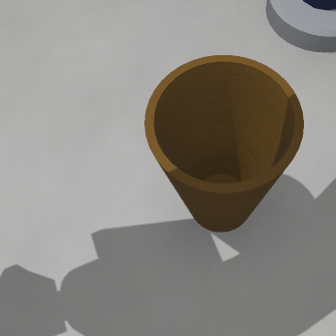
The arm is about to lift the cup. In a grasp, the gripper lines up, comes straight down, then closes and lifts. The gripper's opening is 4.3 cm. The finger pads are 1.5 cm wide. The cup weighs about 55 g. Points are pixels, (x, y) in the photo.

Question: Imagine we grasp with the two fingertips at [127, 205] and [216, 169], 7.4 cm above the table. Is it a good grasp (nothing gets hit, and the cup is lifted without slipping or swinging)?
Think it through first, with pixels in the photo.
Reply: Way in: clear.
The fingers overlap it by 3.1 cm from their tips.
Width at the pads: 0.9 cm
Once gripped, the pads press on it about 5° from head-on.
Weight: about 55 g
Center of mass: [221, 171], 2.7 cm horizontally from the middle of where it's gripped
The pads can hold that.
Answer: Yes.
